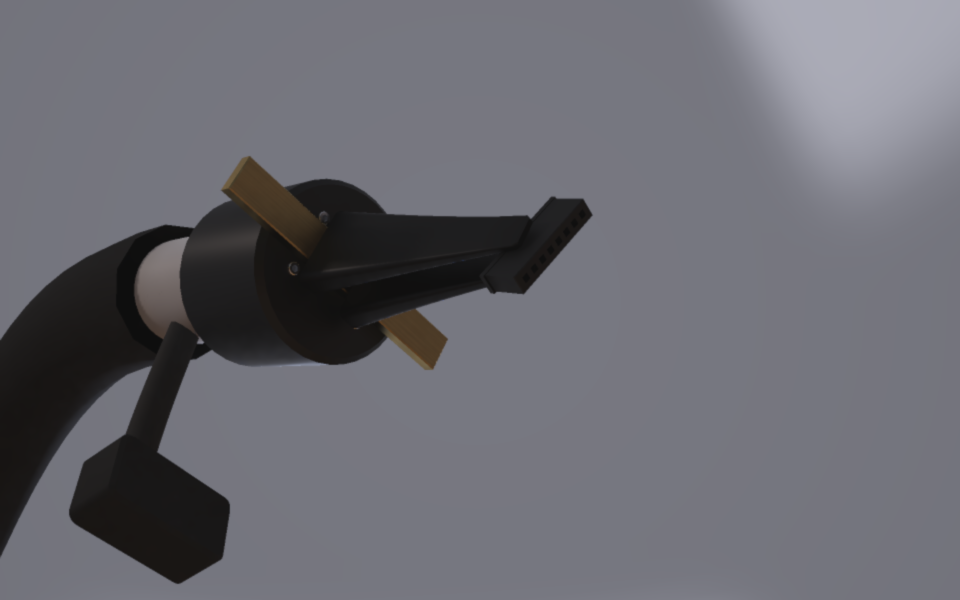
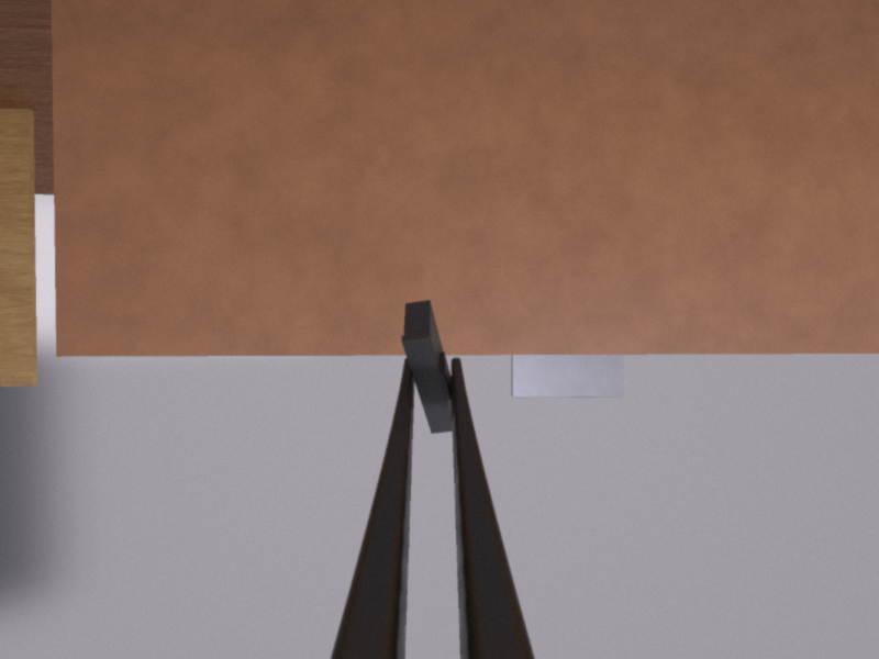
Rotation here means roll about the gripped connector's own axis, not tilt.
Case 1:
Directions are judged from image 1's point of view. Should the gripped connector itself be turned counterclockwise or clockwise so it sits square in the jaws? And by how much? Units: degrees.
11.0° counterclockwise

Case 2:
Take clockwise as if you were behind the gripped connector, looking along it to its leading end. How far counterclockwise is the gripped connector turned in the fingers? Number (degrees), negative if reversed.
11.0

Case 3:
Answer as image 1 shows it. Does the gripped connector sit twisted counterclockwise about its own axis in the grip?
No

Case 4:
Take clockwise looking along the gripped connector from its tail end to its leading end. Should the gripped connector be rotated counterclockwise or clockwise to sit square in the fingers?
Clockwise
